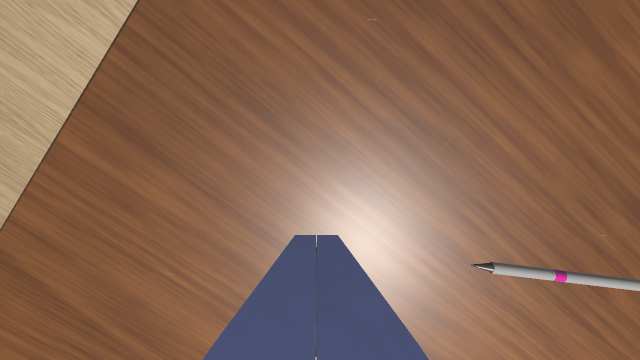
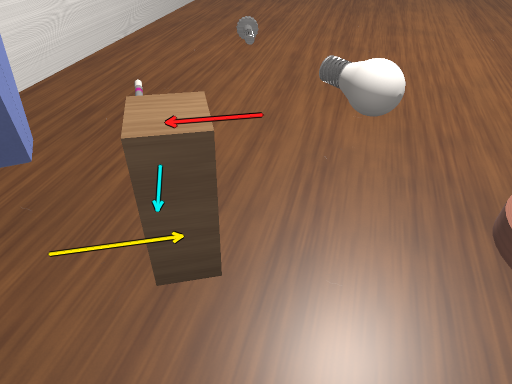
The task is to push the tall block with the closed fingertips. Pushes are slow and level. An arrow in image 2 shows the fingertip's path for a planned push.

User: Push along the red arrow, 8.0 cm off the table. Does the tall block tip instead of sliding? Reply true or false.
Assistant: true
